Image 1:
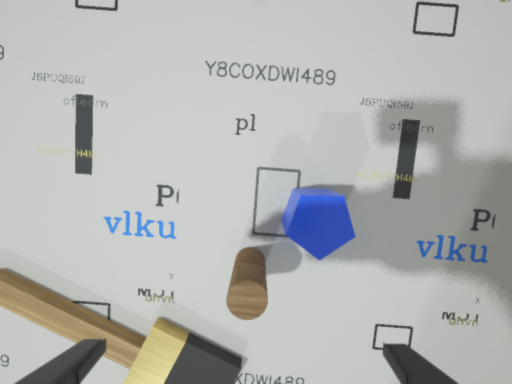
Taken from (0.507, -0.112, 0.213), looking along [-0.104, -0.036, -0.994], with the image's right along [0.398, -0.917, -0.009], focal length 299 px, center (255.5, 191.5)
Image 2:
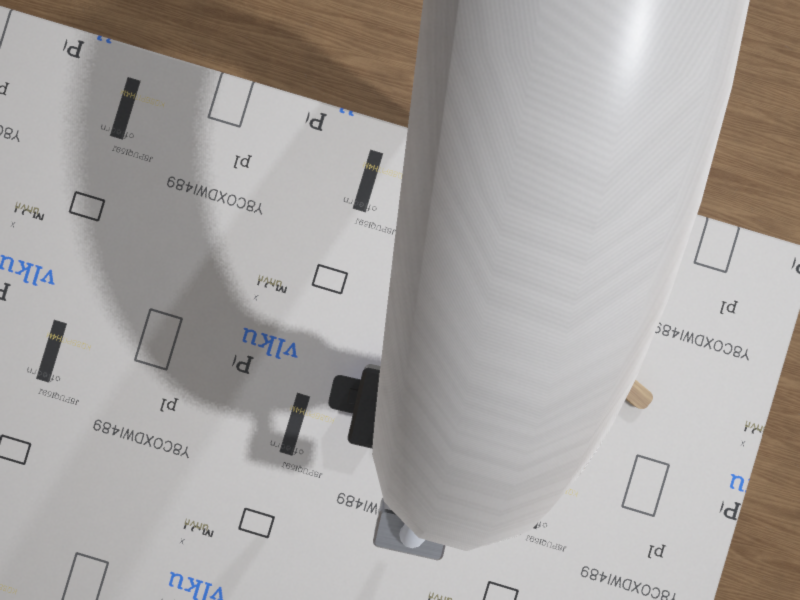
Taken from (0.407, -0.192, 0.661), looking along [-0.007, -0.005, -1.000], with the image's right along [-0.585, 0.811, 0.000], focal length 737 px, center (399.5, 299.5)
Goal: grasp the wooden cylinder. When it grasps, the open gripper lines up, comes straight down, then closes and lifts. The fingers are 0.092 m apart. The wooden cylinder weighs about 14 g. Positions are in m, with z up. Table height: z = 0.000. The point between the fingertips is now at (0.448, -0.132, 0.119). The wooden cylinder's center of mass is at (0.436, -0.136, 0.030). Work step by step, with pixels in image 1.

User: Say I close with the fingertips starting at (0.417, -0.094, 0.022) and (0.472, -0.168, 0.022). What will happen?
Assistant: Open fingertips: (179, 273) and (315, 242)
Their height above the table: 0.022 m
Way in: a finger hits the pentagonal block at (322, 254).
Answer: A finger hits the pentagonal block on the way in.
